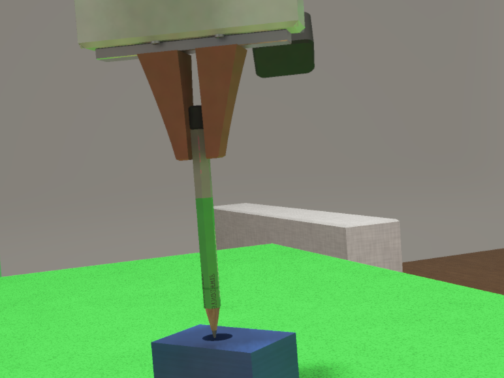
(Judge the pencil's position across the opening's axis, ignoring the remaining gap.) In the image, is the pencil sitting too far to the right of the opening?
No
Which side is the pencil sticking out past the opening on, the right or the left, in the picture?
left
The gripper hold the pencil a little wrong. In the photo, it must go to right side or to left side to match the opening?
Right side
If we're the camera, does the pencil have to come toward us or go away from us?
away from us
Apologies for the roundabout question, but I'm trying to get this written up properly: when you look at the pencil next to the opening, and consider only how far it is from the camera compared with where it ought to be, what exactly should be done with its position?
Move it farther from the camera
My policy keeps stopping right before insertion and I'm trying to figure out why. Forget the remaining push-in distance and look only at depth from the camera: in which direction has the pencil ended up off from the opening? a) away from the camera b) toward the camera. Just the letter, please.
b
